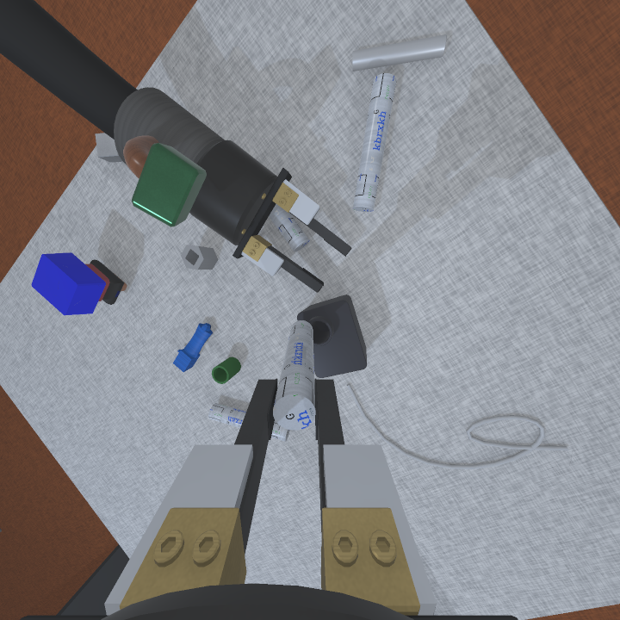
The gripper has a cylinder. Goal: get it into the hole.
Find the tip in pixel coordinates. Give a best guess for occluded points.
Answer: (301, 330)
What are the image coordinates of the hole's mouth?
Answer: (317, 332)
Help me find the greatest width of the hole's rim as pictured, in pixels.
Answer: 23
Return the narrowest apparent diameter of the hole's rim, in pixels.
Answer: 21
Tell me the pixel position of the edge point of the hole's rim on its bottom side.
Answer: (317, 343)
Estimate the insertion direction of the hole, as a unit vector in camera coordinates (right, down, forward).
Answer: [0.22, -0.18, 0.96]
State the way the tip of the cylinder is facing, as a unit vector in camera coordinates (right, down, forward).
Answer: [0.00, -0.28, 0.96]
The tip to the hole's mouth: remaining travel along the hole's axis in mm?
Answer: Unclear at this size: roughly 0 to 8 mm. A closer look would help.
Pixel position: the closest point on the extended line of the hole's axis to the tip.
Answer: (317, 333)
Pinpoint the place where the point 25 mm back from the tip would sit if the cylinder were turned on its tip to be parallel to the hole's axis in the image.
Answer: (293, 339)
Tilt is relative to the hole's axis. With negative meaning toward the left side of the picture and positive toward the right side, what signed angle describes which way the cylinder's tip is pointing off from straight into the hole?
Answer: -13°
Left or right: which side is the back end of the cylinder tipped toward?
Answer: Right
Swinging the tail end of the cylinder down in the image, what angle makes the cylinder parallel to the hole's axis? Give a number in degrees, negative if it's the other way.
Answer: -6
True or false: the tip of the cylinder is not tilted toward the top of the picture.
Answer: False
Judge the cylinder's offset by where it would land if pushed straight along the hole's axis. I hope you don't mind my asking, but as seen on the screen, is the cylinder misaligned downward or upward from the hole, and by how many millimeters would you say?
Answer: Upward, 1 mm
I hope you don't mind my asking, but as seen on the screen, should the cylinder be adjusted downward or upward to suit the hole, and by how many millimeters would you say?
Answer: Downward, 1 mm
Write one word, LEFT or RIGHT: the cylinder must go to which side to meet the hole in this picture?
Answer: RIGHT
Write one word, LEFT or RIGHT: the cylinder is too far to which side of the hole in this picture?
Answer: LEFT
